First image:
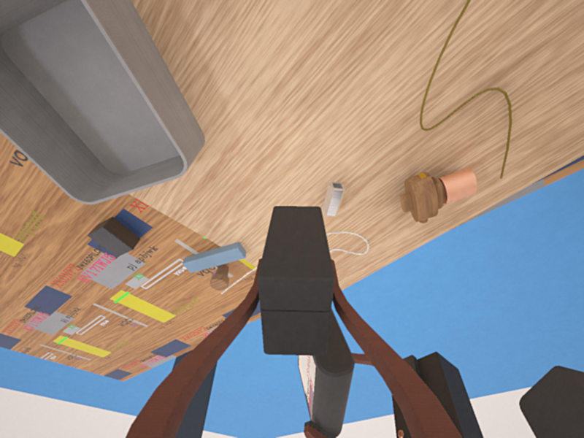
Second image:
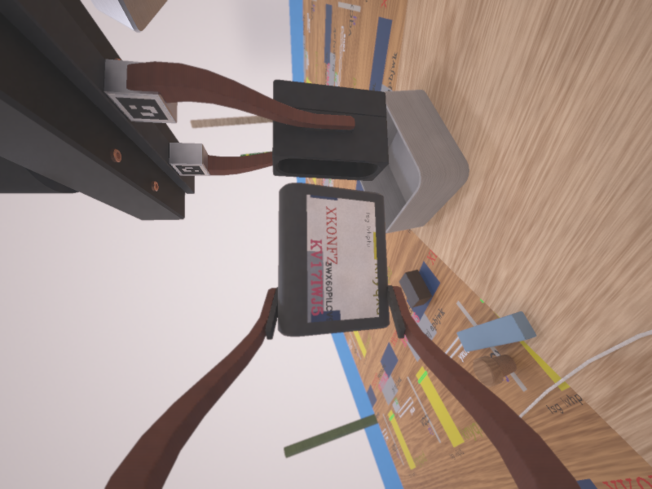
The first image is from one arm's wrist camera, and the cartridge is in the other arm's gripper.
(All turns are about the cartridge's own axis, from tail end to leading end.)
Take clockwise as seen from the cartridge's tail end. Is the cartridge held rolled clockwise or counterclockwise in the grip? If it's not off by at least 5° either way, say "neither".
clockwise

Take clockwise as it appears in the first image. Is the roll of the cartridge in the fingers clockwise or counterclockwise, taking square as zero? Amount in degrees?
counterclockwise, 25°

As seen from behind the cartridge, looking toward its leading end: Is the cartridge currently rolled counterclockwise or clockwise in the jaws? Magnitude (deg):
clockwise, 25°

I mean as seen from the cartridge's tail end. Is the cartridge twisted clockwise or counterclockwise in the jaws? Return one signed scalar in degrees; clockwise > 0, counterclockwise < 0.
25
